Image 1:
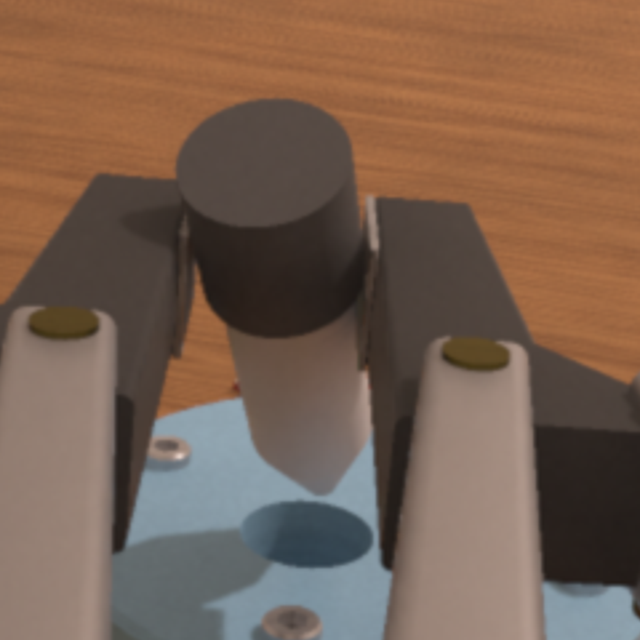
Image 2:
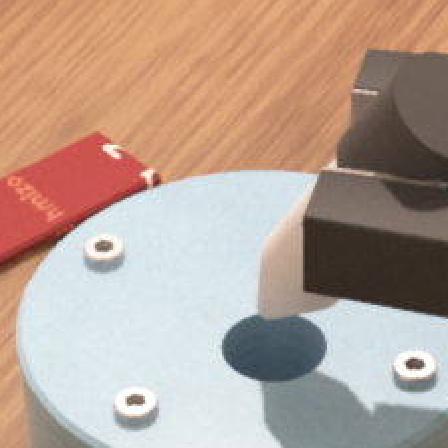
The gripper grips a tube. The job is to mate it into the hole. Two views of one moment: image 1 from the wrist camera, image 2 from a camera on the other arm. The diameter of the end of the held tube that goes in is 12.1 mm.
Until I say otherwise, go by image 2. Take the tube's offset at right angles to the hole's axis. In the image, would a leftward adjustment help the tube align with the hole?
No
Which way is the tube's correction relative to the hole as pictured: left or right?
Right
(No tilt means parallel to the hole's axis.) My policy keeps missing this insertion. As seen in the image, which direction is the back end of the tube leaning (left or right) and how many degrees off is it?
Right, 26 degrees
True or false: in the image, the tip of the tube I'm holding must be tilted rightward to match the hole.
True
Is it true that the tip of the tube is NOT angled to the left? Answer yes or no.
no
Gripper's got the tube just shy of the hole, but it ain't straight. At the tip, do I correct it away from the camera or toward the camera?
Toward
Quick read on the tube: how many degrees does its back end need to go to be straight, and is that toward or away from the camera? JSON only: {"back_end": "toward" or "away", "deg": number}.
{"back_end": "away", "deg": 19}
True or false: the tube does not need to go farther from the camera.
True
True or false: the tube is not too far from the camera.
False
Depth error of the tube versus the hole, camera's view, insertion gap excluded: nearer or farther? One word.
farther
